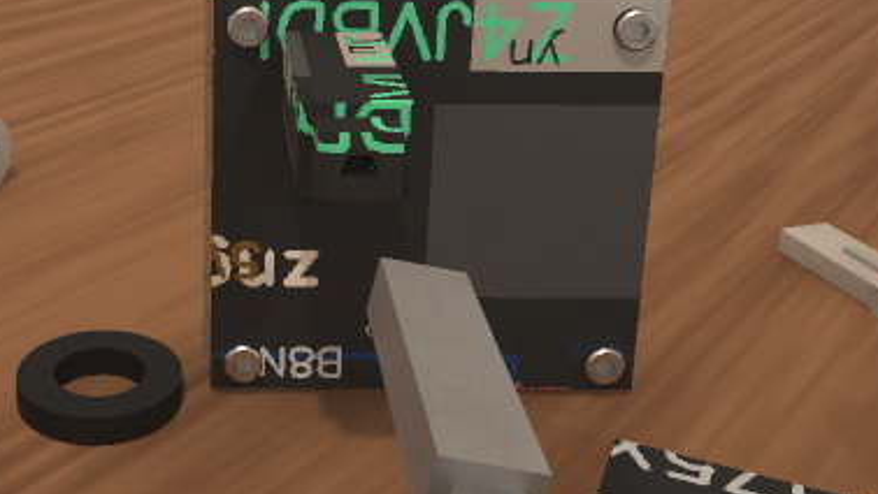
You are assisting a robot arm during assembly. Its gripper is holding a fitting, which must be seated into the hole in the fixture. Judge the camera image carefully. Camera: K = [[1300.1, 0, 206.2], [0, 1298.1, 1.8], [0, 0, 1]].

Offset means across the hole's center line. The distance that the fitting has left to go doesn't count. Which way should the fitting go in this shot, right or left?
It should go left.
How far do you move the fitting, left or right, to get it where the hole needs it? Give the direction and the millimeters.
1.8 mm left
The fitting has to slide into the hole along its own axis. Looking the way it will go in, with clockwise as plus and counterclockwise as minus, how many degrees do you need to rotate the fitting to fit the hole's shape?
-11°
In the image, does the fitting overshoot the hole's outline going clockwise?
Yes.
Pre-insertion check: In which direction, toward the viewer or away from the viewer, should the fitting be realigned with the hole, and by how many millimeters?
Toward the viewer, 1.3 mm
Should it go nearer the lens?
Yes
